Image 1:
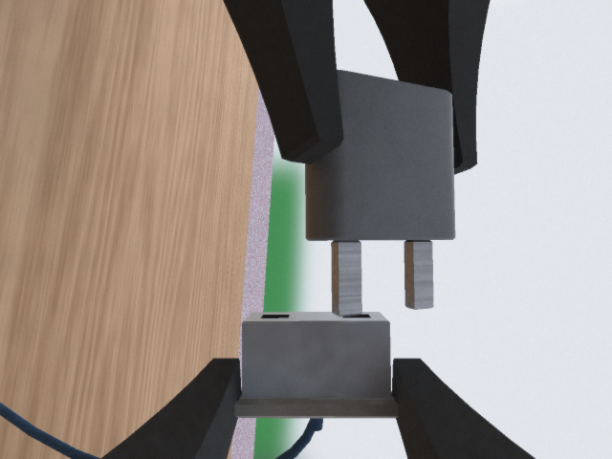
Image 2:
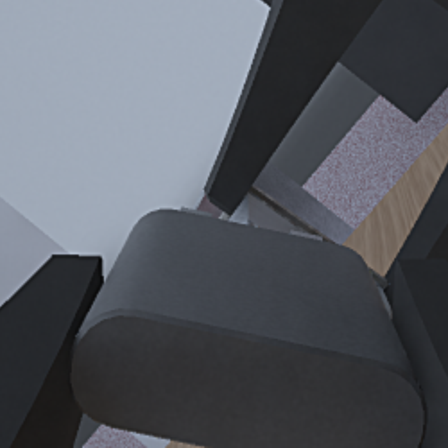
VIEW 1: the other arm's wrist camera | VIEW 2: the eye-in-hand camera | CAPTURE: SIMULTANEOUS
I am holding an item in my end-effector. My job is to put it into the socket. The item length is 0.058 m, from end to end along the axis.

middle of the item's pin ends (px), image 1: [384, 311]
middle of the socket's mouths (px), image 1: [315, 316]
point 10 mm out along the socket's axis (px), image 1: [315, 279]
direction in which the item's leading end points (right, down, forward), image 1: [0.01, 1.00, -0.04]
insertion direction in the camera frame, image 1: [0.01, 1.00, -0.04]
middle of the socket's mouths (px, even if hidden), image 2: [304, 300]
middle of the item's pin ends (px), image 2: [249, 230]
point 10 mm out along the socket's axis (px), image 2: [308, 323]
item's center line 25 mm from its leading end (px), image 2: [248, 282]
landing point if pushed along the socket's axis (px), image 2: [249, 226]
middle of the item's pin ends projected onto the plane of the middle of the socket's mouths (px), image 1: [384, 320]
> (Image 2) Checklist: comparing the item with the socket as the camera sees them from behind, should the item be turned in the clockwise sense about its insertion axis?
Yes
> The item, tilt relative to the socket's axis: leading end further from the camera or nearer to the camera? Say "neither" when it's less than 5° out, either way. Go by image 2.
neither
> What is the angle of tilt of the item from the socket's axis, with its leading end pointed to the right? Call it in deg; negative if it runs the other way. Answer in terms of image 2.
0
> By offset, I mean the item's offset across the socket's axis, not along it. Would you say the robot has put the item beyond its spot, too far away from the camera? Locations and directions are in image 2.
No
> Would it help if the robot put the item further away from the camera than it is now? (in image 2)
Yes
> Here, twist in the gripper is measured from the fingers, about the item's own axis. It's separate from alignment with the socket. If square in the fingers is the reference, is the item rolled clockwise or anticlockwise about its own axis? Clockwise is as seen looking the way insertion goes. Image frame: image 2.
clockwise
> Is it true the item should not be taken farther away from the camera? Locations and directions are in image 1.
No
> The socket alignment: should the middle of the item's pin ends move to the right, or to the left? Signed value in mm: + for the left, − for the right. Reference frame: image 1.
+18.2
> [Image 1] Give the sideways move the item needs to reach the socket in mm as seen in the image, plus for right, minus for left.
-18.2 mm
